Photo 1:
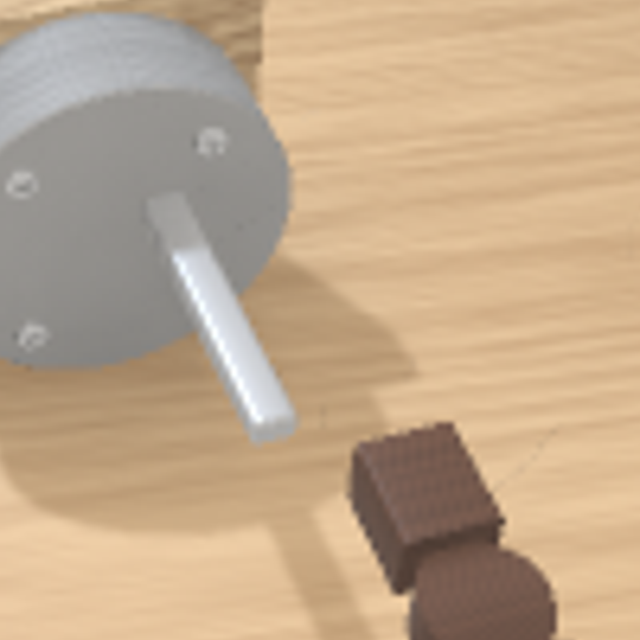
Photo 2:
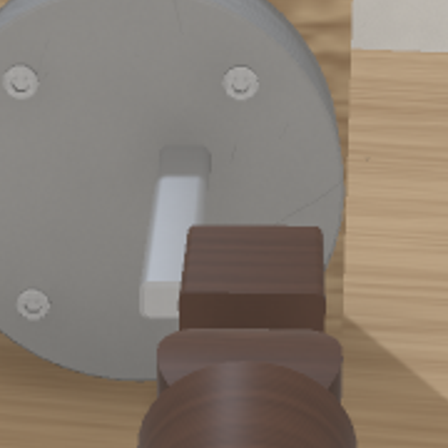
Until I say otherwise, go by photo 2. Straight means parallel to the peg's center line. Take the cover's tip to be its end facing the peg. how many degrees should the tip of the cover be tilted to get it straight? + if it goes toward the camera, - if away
-1.9°

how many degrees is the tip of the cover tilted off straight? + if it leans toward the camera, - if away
+1.9°

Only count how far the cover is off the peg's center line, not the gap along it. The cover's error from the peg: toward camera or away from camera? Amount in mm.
Toward camera, 12.0 mm.

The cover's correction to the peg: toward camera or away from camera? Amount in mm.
Away from camera, 12.0 mm.

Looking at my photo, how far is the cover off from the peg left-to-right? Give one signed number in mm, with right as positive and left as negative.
+9.6 mm

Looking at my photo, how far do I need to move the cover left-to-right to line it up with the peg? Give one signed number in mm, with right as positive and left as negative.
-9.6 mm
